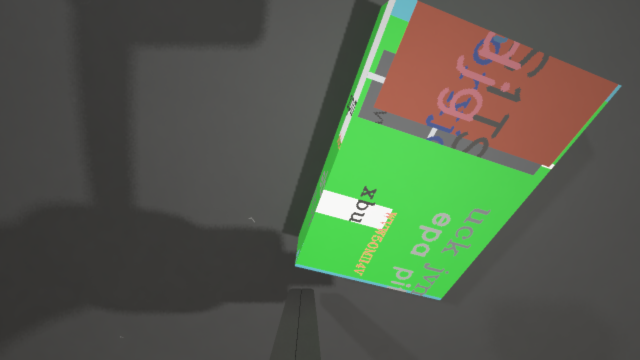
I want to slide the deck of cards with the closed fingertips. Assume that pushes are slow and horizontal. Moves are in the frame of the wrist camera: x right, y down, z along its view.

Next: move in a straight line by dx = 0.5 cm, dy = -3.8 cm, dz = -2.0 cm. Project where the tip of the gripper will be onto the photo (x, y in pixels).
(312, 215)

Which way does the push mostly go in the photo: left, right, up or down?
up

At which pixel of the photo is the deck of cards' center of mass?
(416, 181)

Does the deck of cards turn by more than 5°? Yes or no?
Yes

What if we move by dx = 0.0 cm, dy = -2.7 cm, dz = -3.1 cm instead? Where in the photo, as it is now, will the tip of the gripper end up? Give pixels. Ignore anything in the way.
(295, 255)

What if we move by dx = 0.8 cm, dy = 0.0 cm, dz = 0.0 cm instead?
(320, 293)

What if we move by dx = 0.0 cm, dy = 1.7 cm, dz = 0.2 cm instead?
(302, 328)
